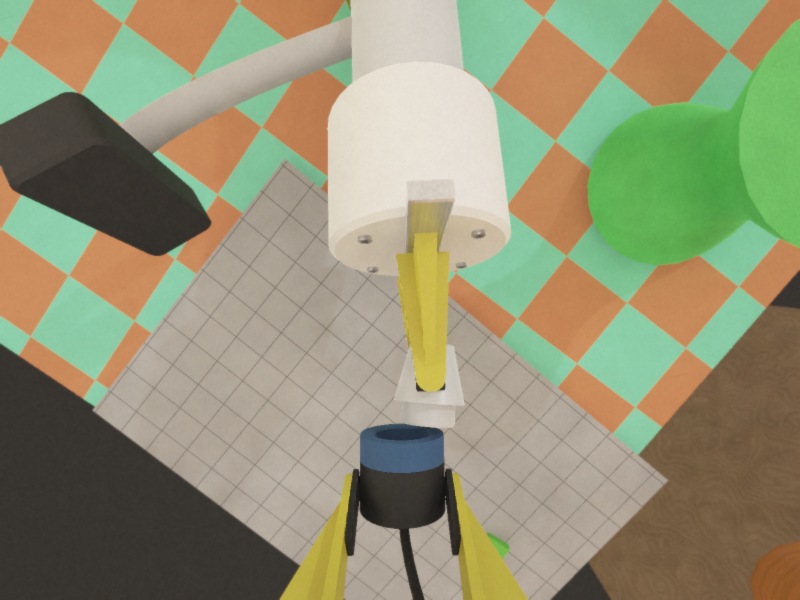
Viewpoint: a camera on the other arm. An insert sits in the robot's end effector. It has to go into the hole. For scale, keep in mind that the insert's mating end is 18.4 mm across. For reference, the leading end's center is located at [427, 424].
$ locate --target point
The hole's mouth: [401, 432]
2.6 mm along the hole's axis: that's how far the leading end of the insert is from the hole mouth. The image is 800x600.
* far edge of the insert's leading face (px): [426, 422]
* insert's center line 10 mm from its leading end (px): [429, 394]
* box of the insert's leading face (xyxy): [402, 421, 453, 427]
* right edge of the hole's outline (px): [429, 432]
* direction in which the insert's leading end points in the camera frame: [-0.08, 0.97, -0.25]
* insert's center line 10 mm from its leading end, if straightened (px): [427, 394]
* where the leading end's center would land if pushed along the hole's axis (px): [427, 432]

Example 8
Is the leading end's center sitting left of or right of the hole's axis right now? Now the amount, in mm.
8.9 mm right

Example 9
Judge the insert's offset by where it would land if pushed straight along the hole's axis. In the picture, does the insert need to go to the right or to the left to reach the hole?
It needs to go to the left.

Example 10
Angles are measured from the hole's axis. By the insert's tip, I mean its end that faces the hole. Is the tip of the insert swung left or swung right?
It's swung left.

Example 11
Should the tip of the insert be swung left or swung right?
It should be swung right.

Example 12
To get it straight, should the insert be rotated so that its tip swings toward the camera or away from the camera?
Away from the camera

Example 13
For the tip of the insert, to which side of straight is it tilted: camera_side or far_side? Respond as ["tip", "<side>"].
["tip", "camera_side"]
